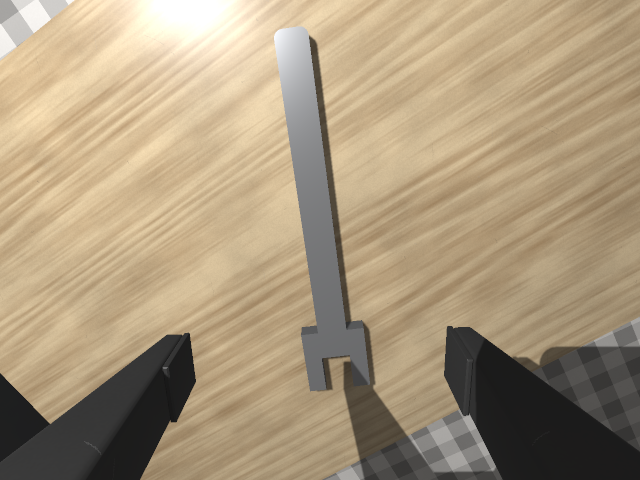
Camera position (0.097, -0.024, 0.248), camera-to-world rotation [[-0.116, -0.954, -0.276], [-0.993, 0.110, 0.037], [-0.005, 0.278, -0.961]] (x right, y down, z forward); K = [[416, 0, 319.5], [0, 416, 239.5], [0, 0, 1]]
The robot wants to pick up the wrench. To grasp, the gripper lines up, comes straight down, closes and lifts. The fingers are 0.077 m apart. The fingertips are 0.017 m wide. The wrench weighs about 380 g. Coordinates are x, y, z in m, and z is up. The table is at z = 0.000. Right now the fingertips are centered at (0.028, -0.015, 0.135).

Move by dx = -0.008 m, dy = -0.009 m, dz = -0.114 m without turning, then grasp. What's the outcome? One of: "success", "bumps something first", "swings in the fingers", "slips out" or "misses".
misses

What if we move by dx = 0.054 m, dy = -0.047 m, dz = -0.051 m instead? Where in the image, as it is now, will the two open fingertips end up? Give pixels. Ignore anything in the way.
(324, 148) and (525, 141)

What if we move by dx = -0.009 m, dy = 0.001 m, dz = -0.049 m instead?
(228, 312) and (409, 308)

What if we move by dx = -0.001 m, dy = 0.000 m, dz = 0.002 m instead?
(192, 361) and (446, 355)
